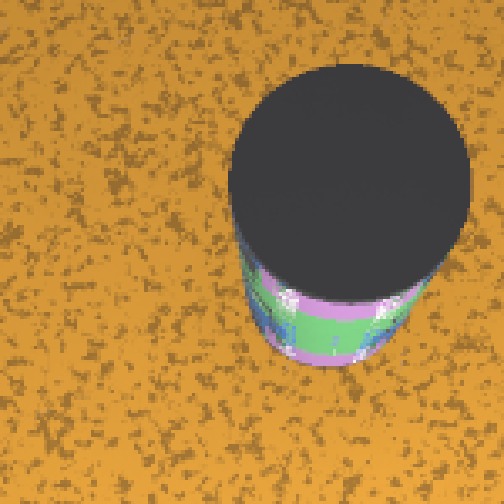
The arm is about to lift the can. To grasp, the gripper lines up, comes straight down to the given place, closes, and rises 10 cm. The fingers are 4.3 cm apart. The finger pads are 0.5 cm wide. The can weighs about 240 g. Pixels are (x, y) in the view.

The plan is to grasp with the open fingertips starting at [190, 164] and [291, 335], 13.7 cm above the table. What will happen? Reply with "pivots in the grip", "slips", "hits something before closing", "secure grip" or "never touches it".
never touches it
